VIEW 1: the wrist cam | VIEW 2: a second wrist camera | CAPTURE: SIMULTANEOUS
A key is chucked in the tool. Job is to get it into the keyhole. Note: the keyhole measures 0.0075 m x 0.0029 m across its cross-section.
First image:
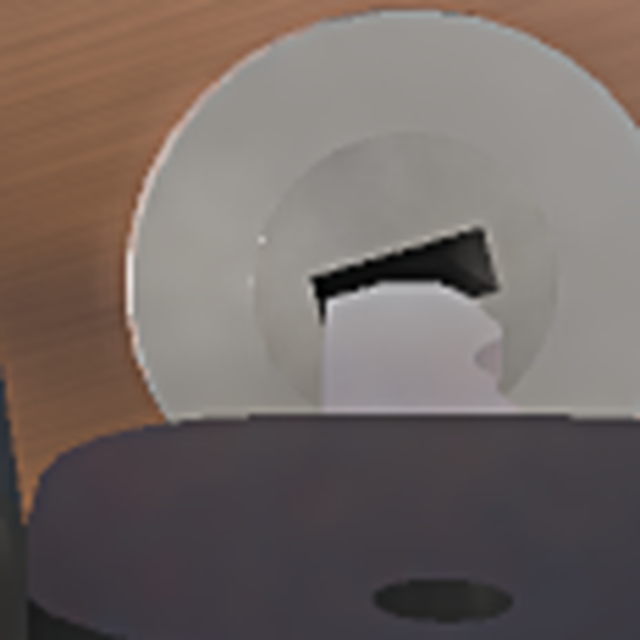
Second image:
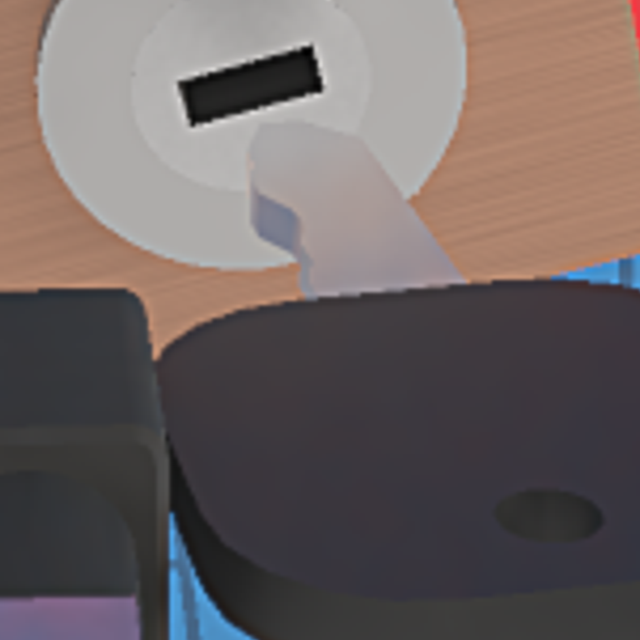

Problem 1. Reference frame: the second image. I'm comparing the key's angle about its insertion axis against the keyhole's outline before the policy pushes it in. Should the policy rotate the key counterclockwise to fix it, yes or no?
Yes.
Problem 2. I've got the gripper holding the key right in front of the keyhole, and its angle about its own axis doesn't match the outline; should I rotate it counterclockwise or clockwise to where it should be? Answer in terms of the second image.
Rotate it 15° counterclockwise.
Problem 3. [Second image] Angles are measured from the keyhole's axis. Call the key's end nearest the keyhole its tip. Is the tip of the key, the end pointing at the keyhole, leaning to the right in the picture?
No
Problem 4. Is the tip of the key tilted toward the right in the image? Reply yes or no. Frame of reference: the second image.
no
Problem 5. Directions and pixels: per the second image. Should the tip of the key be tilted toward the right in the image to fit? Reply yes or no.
yes
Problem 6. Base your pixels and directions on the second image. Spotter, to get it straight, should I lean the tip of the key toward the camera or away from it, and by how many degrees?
Toward the camera, 4°
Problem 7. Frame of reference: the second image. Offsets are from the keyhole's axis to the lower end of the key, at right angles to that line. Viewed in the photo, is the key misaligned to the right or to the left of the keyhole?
Right
